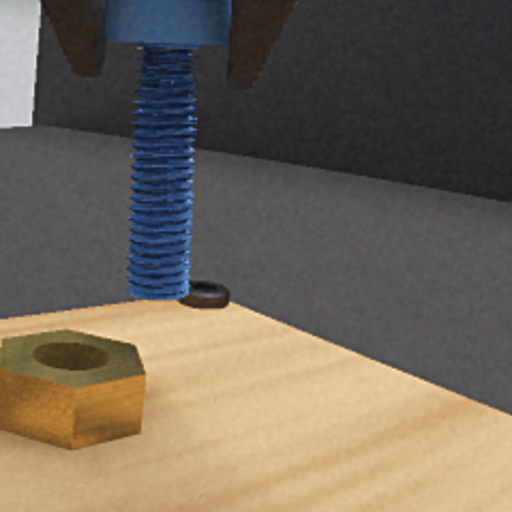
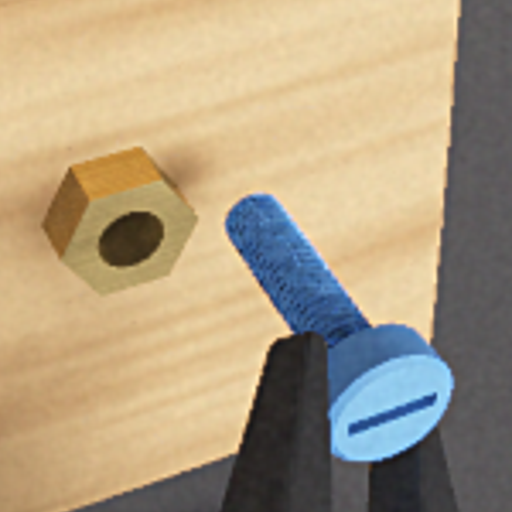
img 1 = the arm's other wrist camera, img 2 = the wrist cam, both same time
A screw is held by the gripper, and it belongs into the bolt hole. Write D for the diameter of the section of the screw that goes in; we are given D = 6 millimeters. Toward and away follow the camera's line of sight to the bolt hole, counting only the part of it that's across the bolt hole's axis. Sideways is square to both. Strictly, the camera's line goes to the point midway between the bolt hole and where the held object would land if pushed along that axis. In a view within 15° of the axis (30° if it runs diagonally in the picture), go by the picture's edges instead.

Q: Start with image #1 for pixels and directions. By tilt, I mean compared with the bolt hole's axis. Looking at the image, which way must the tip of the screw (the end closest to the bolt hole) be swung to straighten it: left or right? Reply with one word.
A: left
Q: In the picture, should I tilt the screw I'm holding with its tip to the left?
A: Yes
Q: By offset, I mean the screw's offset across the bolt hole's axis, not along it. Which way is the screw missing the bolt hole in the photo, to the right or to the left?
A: It's missing it to the right.
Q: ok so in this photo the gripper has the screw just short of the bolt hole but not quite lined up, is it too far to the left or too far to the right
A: too far to the right
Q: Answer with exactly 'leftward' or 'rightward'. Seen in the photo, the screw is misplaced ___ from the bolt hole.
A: rightward
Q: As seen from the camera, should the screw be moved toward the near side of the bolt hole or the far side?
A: near
